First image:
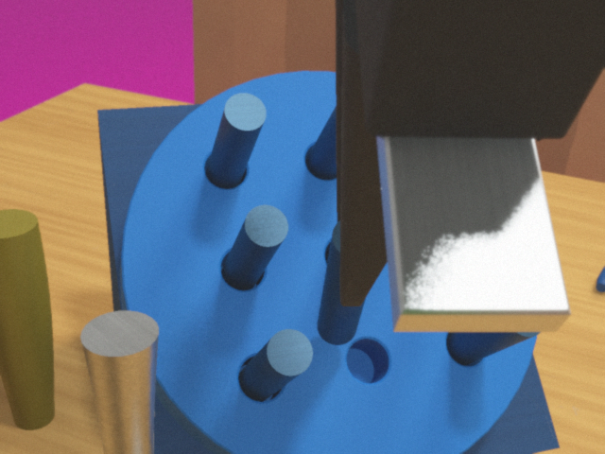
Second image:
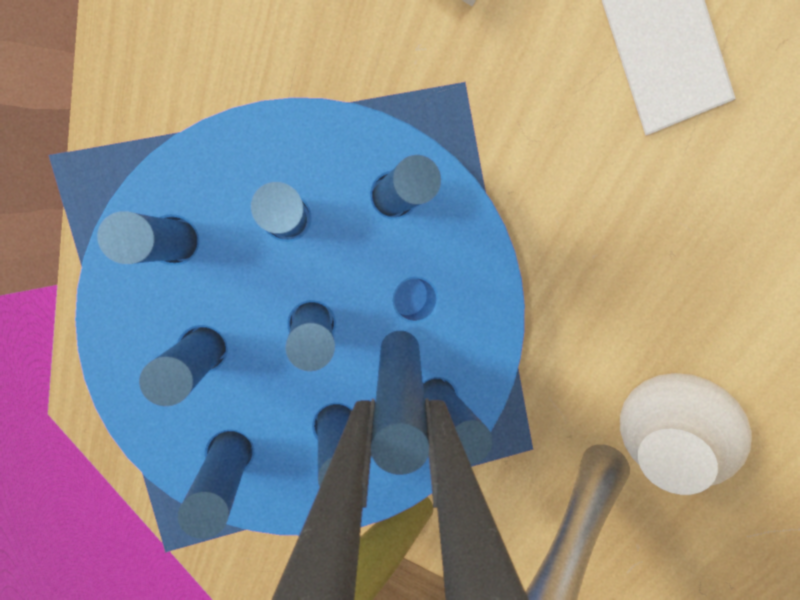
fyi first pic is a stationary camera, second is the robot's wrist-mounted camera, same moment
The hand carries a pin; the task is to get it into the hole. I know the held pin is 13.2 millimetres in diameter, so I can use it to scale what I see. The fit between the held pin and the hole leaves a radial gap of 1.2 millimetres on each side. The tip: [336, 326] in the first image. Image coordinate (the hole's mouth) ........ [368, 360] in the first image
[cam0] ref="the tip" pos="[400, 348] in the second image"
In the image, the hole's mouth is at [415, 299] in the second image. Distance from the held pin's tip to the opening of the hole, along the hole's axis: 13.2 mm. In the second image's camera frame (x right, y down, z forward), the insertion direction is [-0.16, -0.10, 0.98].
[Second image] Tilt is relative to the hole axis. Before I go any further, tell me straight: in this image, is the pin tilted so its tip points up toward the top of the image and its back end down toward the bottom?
Yes
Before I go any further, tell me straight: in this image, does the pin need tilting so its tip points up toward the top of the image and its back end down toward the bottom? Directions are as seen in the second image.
No
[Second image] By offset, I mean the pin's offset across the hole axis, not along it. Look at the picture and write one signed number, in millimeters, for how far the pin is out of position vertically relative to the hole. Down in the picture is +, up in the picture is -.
+15.1 mm
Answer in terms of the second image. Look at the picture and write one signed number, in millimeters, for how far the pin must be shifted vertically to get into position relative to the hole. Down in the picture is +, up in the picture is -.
-15.1 mm
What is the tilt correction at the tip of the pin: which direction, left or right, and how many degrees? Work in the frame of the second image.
Left, 8.9°
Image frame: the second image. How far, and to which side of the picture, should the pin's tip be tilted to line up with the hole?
8.9° to the left
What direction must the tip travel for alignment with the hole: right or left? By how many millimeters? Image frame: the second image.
Right, 7.9 mm
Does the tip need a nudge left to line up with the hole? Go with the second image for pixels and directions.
No
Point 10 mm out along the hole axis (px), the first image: [377, 354]
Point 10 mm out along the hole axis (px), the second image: [421, 302]
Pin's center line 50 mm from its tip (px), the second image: [400, 424]
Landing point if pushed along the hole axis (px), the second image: [394, 341]
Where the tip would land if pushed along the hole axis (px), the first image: [326, 334]
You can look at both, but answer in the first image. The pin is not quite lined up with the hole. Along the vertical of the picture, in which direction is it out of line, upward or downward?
Upward
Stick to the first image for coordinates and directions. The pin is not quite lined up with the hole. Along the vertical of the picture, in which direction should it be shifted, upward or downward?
Downward
